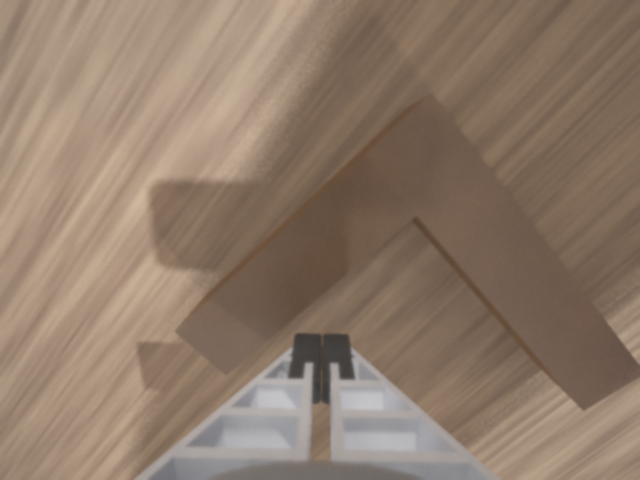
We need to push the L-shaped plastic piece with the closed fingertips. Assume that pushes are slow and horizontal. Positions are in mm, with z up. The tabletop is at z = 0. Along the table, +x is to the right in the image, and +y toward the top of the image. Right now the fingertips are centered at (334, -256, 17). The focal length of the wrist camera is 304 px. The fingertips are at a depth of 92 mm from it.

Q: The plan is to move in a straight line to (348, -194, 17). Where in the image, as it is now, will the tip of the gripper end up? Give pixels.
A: (381, 123)

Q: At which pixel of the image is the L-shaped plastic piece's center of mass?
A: (411, 261)

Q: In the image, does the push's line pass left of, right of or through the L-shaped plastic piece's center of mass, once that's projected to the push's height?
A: Left of it

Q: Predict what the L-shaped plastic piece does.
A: It slides, and turns clockwise by about 40° (seen from above).

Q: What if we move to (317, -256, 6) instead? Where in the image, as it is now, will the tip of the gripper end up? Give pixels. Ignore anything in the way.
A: (271, 323)

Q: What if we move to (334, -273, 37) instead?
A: (321, 449)

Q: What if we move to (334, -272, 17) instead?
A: (321, 388)
